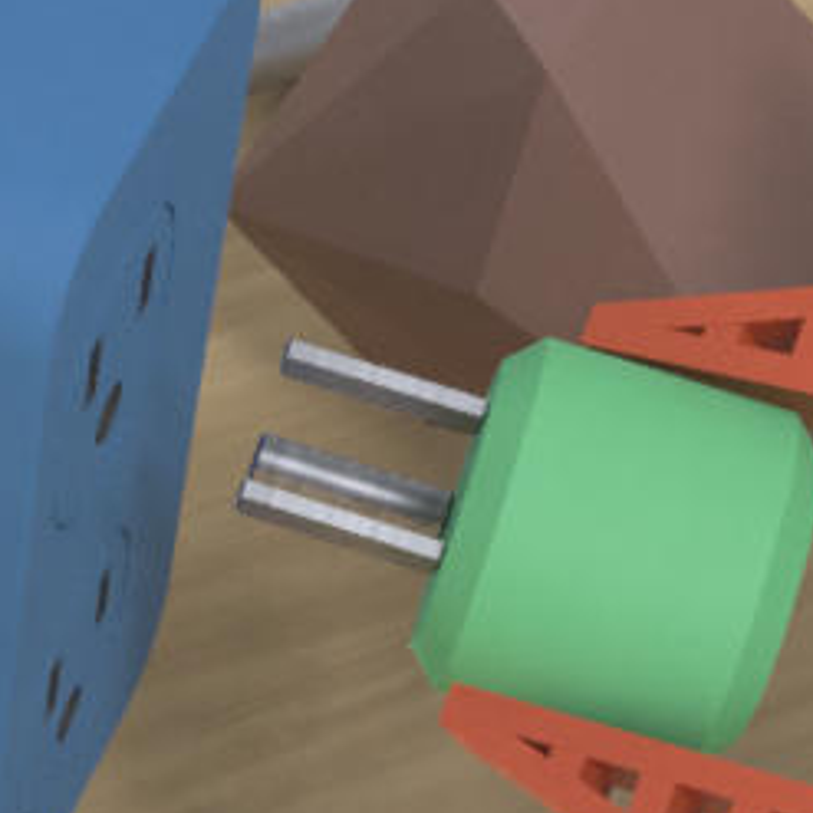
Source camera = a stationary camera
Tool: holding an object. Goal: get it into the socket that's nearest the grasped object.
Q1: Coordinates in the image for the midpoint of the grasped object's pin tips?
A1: (257, 440)
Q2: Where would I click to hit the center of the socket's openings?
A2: (115, 367)
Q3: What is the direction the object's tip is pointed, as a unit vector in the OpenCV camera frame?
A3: [-0.93, -0.30, 0.23]
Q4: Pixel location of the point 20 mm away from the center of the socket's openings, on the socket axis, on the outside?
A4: (334, 443)
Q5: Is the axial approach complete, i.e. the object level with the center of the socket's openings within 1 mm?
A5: no
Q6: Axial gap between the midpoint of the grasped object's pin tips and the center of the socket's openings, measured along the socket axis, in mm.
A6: 14 mm
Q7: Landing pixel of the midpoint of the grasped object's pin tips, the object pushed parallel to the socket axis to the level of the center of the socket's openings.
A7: (103, 386)
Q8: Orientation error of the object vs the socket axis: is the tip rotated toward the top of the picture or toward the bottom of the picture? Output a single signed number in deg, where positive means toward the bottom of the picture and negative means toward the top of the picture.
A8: +2
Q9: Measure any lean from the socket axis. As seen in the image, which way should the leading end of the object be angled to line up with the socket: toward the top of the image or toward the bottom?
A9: top
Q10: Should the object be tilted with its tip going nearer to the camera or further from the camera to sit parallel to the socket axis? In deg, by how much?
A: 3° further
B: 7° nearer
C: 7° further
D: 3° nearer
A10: C
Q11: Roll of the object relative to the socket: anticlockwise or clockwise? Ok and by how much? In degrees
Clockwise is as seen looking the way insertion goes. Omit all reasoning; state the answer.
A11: anticlockwise, 29°
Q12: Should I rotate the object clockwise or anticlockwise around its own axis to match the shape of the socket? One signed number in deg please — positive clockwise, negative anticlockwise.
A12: +29
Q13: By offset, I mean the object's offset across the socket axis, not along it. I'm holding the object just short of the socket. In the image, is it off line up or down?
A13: down
